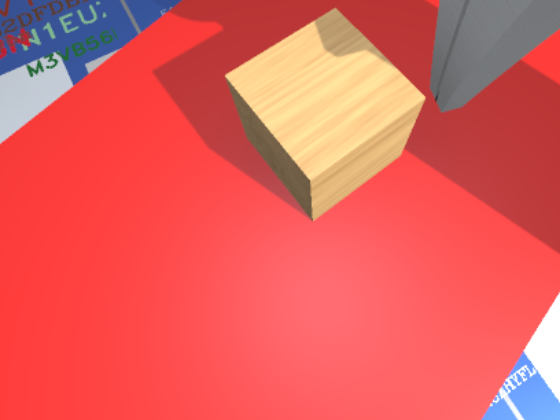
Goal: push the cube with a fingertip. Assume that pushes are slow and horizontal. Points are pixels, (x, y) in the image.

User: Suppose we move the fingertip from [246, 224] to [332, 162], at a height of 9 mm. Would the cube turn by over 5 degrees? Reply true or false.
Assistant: true
